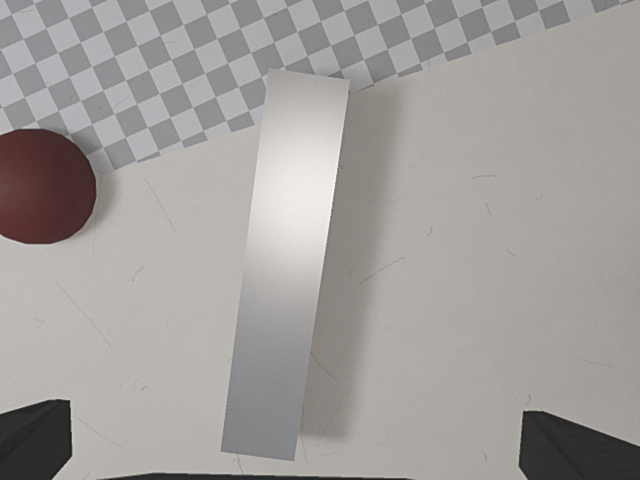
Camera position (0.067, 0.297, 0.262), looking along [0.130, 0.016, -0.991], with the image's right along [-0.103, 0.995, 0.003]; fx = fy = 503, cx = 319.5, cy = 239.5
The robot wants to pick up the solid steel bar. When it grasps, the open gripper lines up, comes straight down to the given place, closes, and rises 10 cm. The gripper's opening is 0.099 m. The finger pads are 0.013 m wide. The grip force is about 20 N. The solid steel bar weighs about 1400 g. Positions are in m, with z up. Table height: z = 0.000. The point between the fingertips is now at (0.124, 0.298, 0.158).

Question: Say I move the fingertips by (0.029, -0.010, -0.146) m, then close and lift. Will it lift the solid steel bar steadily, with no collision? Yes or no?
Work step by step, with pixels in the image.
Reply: Open fingertips: (188, 336) and (379, 340)
Their height above the table: 0.012 m
Way in: clear.
The fingers overlap it by 0.014 m from their tips.
Width at the pads: 0.038 m
Once gripped, the pads press on it about 5° from head-on.
Weight: about 1400 g
Center of mass: (283, 269), 0.037 m horizontally from the middle of where it's gripped
That's more twist than the pads can resist.
Answer: No
